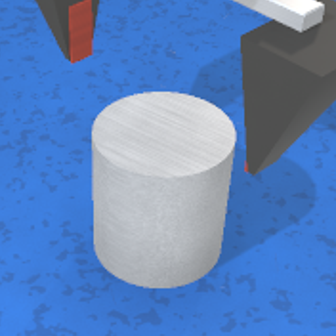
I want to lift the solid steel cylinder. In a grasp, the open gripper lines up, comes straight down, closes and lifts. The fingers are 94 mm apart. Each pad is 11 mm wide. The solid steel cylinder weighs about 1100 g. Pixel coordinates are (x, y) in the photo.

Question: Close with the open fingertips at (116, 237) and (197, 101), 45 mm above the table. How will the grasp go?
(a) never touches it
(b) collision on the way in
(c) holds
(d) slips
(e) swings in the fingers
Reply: c
